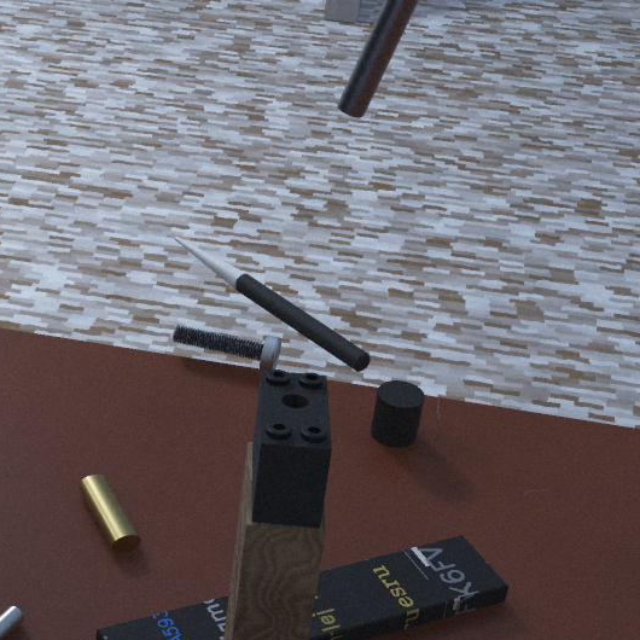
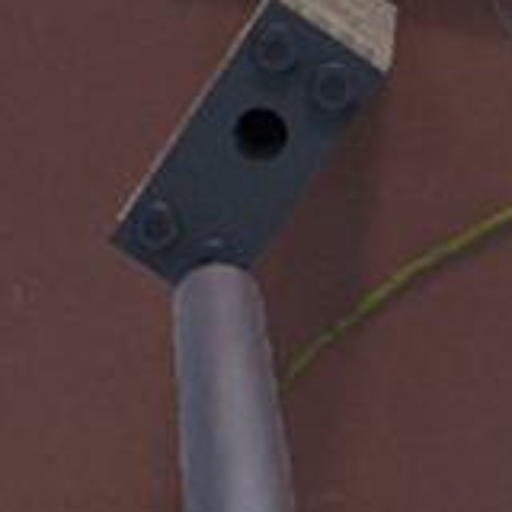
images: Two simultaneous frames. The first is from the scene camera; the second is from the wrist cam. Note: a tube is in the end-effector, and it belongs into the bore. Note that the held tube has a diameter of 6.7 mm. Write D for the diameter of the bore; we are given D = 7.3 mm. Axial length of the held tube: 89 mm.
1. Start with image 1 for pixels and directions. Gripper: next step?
Tilt the tube's back end 16 degrees left and 9 degrees farther from the camera, pivoting on its tip. Move the tube 3.9 mm left and 4.7 mm farther from the camera. Then slide it straight in.
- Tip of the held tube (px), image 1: (350, 109)
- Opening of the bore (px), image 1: (295, 401)
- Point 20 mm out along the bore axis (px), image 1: (304, 333)
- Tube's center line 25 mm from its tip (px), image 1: (395, 14)
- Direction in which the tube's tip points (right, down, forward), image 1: [-0.27, 0.70, 0.66]
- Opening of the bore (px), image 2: (260, 134)
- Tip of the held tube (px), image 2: (217, 304)
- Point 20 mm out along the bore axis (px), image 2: (253, 148)
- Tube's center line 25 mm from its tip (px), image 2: (238, 496)
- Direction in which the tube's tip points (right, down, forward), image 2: [-0.04, -0.50, 0.86]
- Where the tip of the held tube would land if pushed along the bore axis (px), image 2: (260, 181)
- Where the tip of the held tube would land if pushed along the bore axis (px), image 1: (309, 411)
